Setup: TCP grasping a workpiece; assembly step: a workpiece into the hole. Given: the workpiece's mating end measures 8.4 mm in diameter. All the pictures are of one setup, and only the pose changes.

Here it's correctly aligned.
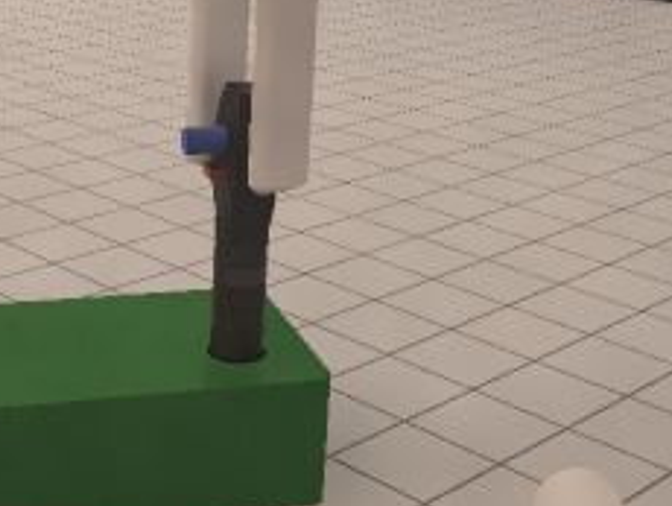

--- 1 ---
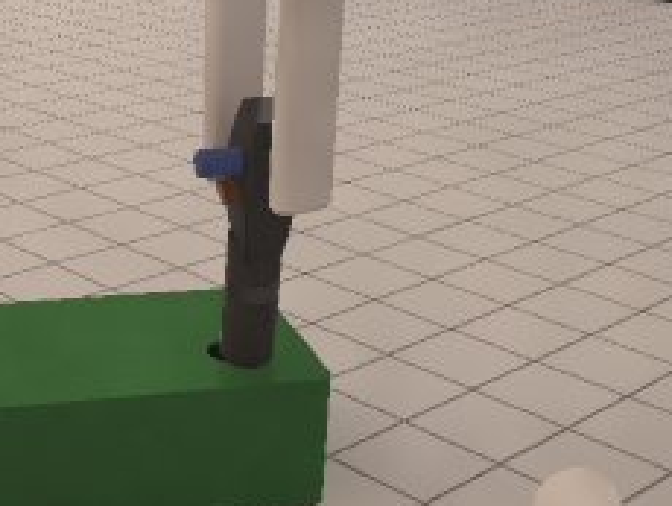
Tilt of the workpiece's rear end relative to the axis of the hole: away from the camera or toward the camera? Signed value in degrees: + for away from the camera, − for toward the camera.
-14
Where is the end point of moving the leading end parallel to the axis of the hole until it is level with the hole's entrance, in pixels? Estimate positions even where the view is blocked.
(246, 362)

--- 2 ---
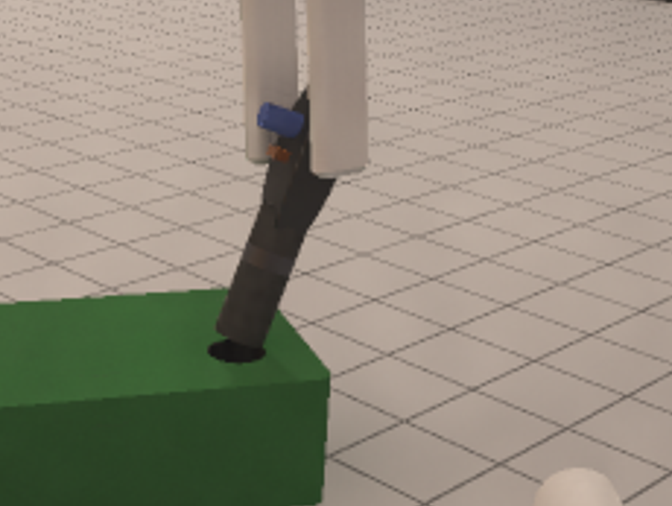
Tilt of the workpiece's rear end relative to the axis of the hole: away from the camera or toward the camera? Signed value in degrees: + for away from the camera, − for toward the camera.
12
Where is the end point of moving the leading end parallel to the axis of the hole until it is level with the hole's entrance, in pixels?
(238, 346)

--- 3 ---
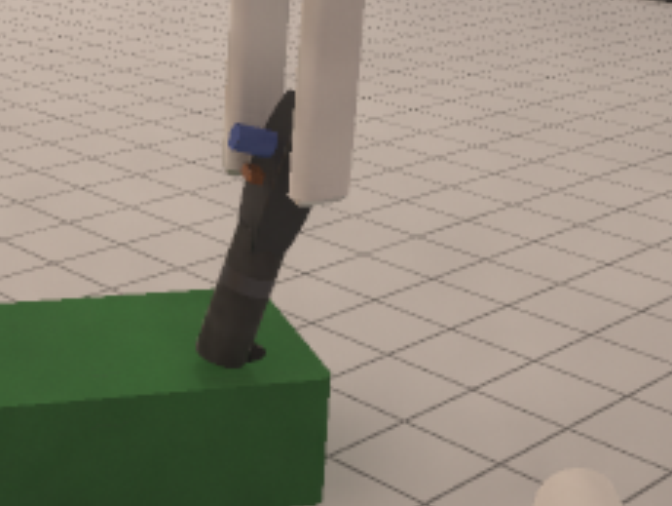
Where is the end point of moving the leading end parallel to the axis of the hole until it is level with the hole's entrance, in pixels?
(219, 363)

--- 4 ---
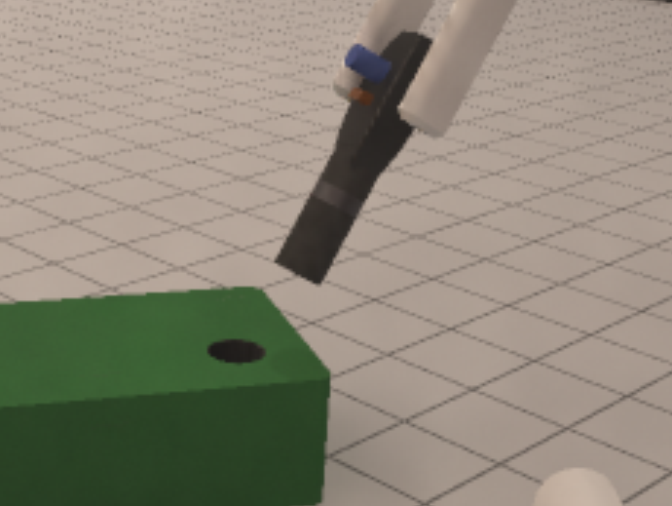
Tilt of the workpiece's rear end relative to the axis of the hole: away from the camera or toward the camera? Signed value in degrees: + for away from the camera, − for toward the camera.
19
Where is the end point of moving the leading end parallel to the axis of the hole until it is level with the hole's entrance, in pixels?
(293, 336)

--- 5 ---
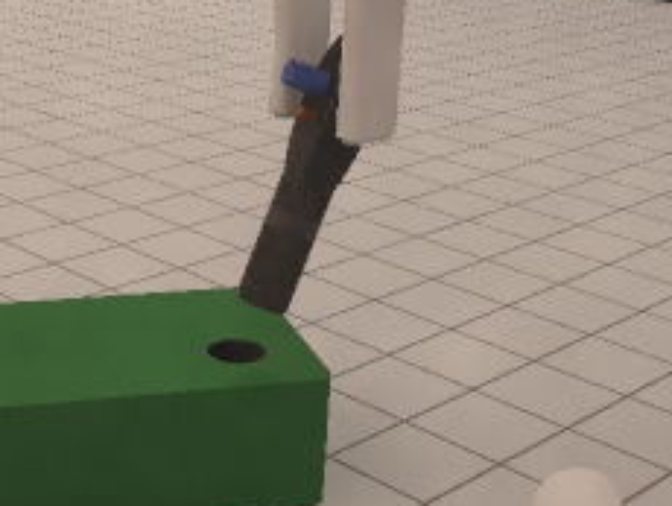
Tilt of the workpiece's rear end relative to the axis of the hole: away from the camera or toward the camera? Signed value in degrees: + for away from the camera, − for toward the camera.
12
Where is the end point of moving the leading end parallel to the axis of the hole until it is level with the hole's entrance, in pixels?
(258, 362)

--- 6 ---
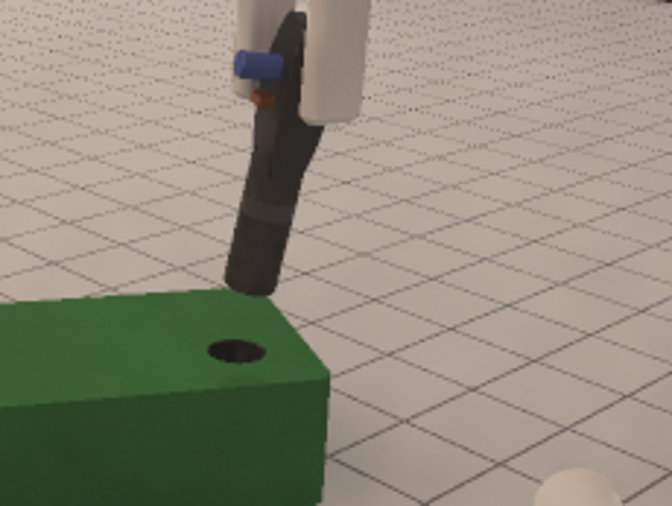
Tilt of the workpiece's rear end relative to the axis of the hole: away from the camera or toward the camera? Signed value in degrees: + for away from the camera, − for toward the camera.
-2
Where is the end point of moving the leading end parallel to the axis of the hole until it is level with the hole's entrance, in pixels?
(245, 357)

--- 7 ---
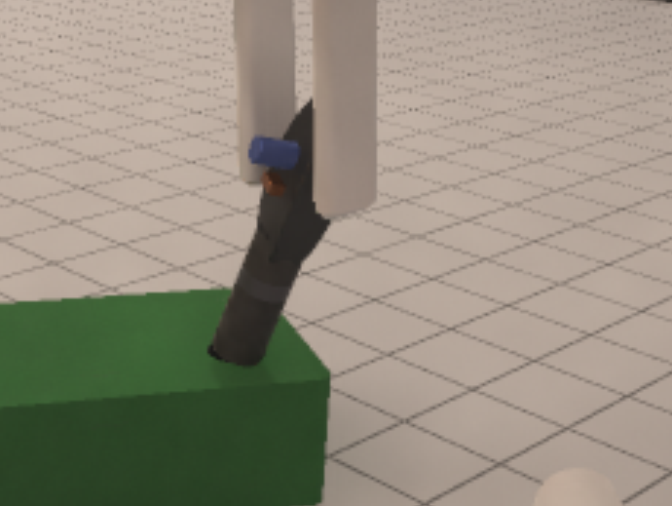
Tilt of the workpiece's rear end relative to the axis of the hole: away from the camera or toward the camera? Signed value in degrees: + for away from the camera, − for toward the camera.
-9
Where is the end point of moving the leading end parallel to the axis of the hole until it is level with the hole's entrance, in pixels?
(236, 359)
